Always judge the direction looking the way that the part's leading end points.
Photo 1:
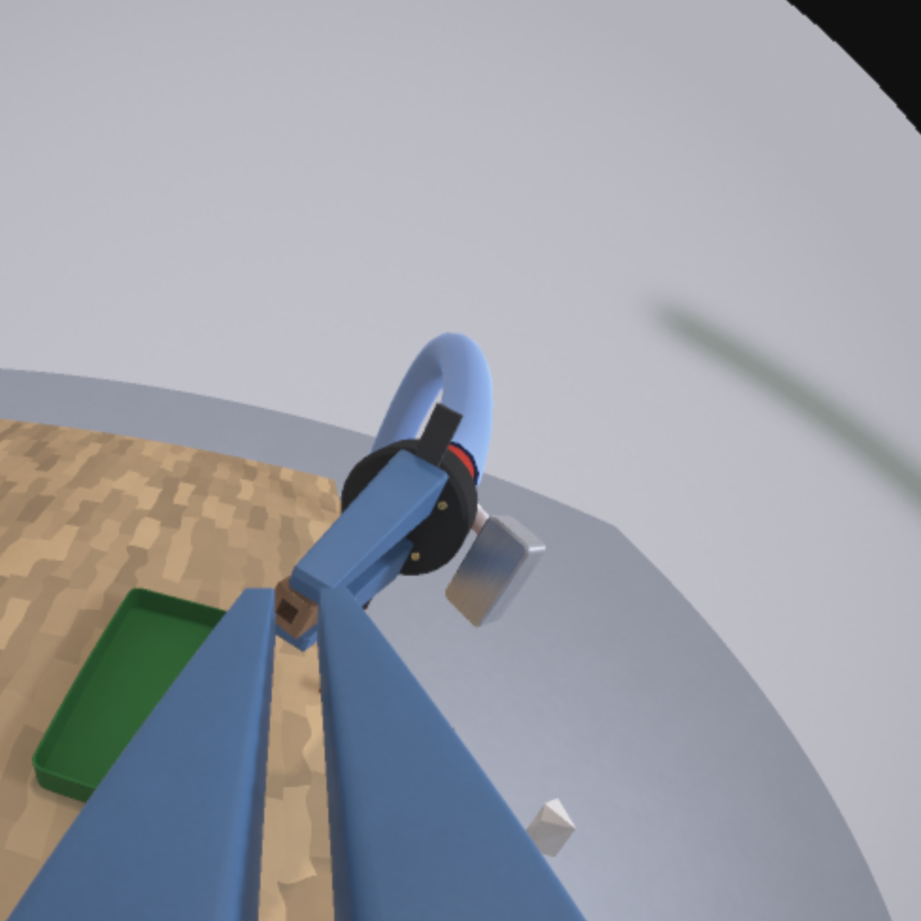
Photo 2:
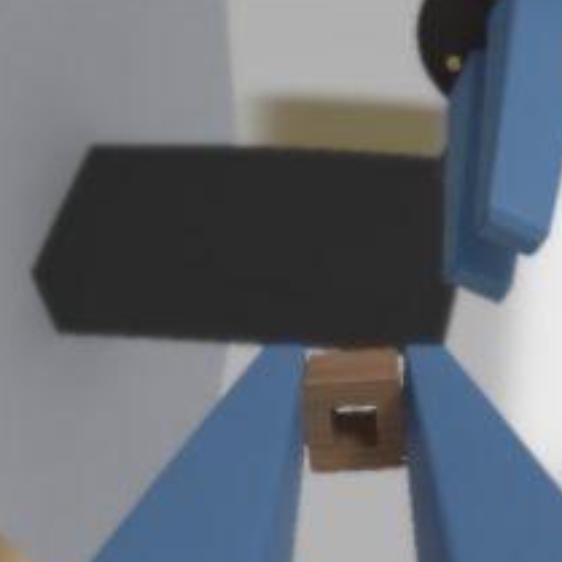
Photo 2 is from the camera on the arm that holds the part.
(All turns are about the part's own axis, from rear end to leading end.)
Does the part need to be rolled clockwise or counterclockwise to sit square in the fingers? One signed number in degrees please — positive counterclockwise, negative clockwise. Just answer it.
-4
